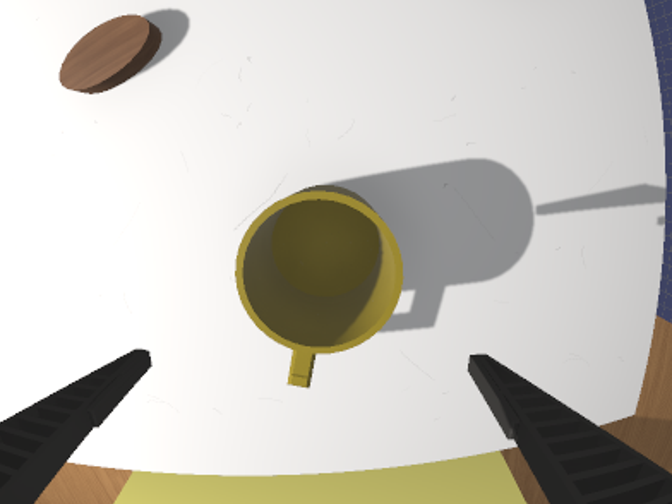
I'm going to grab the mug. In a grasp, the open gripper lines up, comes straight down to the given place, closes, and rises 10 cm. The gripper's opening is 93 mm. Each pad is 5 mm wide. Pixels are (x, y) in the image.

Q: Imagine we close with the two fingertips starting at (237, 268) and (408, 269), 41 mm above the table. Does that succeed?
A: Yes.
